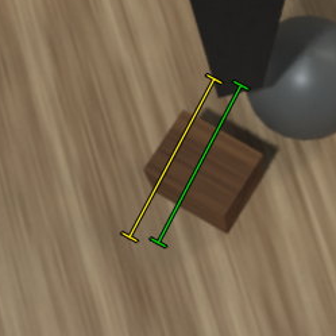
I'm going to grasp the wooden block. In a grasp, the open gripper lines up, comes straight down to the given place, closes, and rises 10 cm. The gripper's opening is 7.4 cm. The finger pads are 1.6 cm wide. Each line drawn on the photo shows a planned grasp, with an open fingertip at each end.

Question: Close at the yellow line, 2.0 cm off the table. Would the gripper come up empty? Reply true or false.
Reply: false
